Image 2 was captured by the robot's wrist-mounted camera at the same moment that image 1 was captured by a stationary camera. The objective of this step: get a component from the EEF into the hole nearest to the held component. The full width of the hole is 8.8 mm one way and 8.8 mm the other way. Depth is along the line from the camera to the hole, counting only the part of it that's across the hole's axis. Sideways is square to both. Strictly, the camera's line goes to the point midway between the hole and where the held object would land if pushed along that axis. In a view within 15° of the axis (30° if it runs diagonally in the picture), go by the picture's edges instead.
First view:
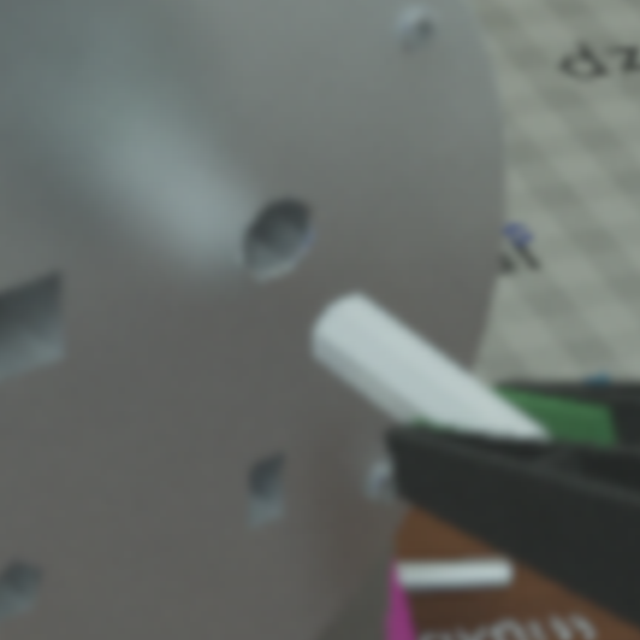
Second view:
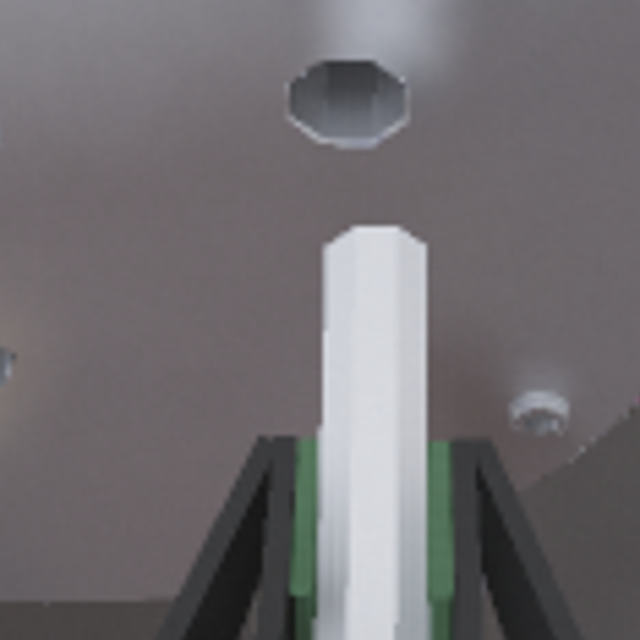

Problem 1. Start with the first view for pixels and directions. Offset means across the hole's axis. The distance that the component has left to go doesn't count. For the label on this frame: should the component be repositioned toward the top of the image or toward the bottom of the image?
Top
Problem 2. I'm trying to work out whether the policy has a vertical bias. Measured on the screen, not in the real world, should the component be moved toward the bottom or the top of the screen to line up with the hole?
Top
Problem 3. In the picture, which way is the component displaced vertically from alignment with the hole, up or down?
Down
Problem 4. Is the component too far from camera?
Yes
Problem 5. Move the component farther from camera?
No
